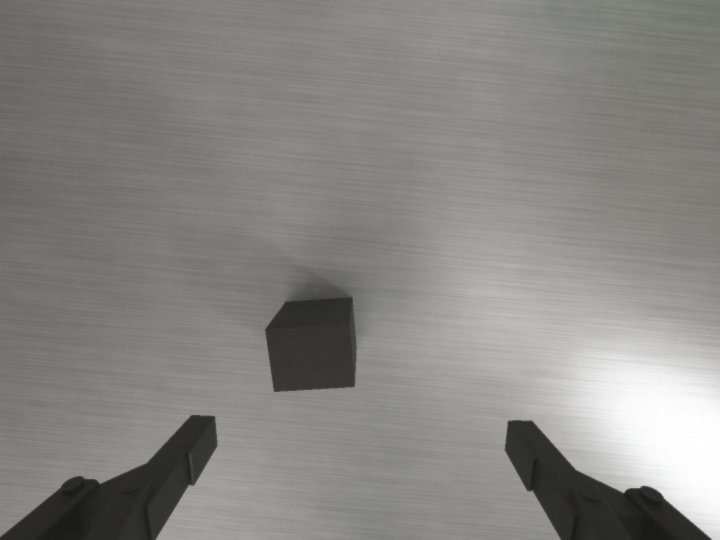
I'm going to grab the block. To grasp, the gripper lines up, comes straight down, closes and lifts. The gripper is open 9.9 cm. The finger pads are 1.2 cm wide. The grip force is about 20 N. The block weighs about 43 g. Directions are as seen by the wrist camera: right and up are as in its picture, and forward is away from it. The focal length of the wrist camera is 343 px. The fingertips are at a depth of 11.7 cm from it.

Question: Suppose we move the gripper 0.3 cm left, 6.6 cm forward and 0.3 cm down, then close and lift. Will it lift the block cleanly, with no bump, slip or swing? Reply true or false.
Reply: false

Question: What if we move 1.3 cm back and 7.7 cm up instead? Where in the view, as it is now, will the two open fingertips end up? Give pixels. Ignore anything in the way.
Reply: (198, 198) and (524, 201)

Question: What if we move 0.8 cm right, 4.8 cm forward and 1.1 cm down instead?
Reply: (274, 406) and (480, 409)

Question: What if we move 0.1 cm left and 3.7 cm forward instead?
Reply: (247, 392) and (467, 395)
